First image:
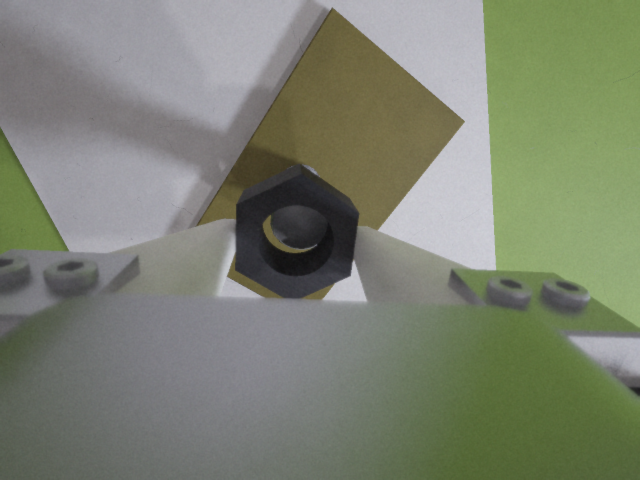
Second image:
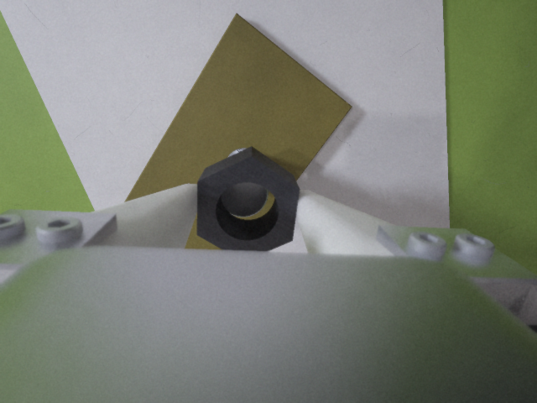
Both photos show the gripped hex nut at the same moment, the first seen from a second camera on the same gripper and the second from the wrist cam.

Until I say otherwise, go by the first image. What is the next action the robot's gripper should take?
Shift the gripped hex nut 1.9 mm right. Then slide it straight on.
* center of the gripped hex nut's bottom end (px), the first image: (295, 222)
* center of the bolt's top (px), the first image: (301, 222)
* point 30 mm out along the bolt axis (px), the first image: (303, 264)
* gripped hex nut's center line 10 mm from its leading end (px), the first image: (295, 233)
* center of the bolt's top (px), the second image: (242, 194)
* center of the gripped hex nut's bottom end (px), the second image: (248, 194)
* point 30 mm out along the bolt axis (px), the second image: (241, 227)
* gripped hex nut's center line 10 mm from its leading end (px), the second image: (247, 204)
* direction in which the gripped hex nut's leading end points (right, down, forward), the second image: [-0.05, -0.35, 0.93]
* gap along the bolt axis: 0.6 mm
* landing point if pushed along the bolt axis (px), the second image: (248, 194)
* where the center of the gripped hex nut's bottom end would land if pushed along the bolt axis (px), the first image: (295, 222)
